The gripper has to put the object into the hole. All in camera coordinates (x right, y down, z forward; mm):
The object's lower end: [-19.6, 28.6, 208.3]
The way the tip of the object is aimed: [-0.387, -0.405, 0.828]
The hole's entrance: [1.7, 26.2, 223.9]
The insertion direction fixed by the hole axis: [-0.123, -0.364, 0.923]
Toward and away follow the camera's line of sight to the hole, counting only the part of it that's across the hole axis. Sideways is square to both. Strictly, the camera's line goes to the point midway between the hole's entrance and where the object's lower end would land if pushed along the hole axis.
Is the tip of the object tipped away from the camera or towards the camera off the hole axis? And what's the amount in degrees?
Towards, 6.5°
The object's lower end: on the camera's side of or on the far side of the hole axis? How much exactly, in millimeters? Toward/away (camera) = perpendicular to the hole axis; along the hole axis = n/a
Camera's side, 6.7 mm
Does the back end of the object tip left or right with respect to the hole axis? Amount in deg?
Right, 14.9°
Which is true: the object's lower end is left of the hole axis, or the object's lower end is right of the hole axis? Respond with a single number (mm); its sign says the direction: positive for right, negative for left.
-22.3
